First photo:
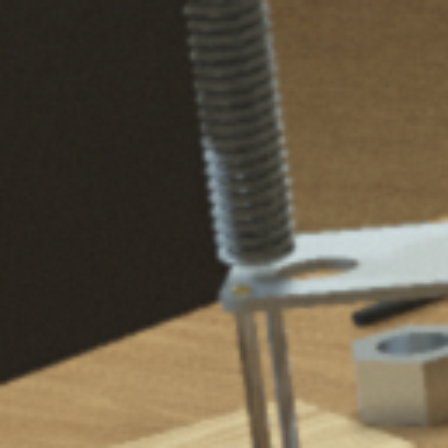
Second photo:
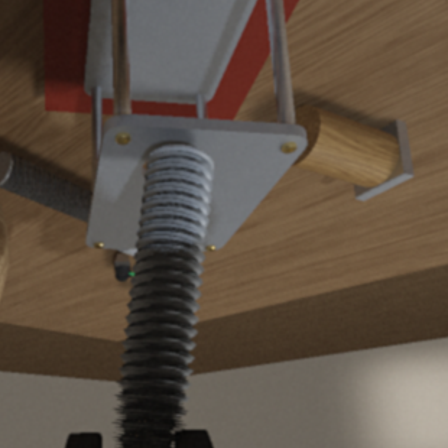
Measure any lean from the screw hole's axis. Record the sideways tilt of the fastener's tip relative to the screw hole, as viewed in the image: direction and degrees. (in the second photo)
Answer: Right, 9°
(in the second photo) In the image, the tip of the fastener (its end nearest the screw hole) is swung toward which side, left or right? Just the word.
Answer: right
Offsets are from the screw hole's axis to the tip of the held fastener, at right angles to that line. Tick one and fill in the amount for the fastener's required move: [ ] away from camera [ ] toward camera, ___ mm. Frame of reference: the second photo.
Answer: Away from camera, 14.0 mm
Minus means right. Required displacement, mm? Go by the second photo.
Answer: 2.2 mm
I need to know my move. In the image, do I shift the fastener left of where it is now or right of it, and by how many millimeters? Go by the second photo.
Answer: Left of it, 2.2 mm
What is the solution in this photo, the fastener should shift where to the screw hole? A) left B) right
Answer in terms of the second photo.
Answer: A
